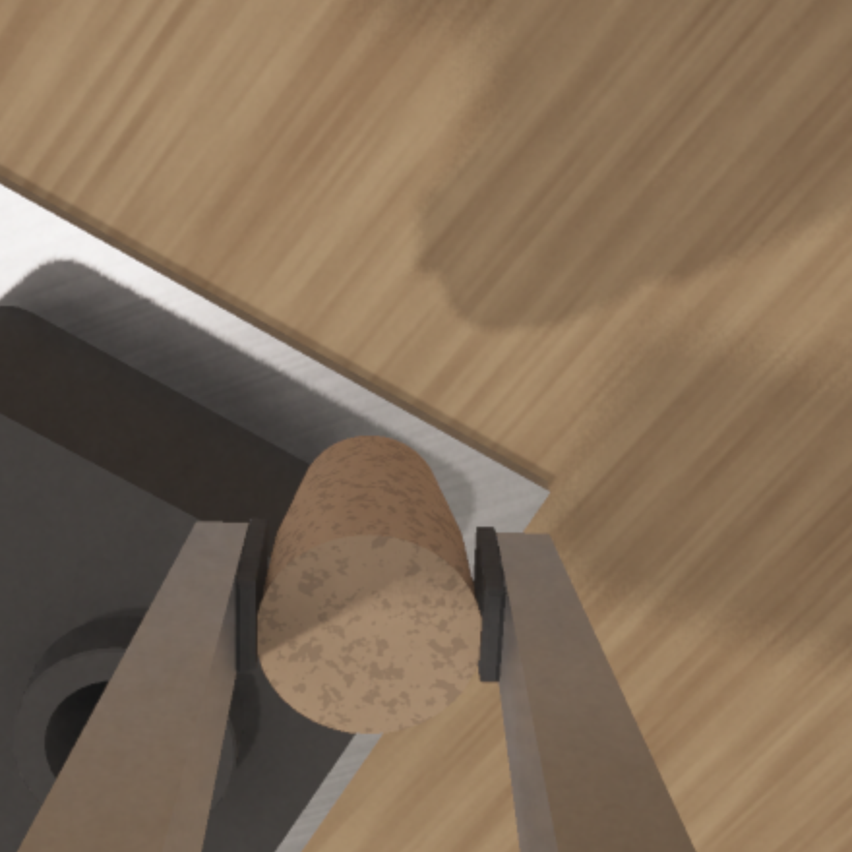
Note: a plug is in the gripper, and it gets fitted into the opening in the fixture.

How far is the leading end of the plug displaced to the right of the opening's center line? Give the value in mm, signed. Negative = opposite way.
21.9
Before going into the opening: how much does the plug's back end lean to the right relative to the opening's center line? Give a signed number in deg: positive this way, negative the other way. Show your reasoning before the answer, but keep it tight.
Tip at (369, 499)
30 mm back along its center line: (368, 637)
If it were straight, that would be at (364, 631)
The difference has a component of 5.3 px to the right
At about 11.22 px/mm, that's 5.3 / 11.22 = 0.5 mm
Its back end leans asin(0.5 / 30) = 1° that way, so its tip points to the left
So: 1
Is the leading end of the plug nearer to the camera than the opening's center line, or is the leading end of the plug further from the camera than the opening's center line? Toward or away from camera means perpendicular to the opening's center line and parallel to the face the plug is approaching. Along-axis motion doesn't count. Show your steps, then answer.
Tip at (369, 499), opening at (123, 749)
Gap along the axis ≈ 7.0 mm
Pushed straight in, it lands at (370, 475)
Its miss has a component of 317.8 px nearer to the camera
Scale that way ≈ 7.53 px/mm
Offset = 317.8 / 7.53 = 42.2 mm
So: Nearer
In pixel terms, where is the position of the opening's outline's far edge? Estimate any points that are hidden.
(111, 814)
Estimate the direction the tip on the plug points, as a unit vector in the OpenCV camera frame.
[0.04, -0.39, 0.92]
